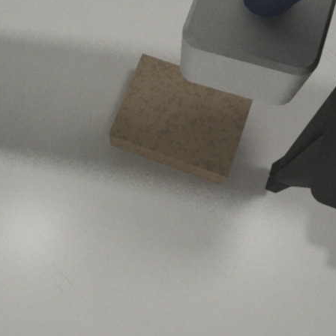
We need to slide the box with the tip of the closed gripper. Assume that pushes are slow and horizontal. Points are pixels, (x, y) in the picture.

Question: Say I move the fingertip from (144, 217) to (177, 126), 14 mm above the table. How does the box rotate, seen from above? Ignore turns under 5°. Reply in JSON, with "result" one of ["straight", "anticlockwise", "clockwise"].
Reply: {"result": "straight"}
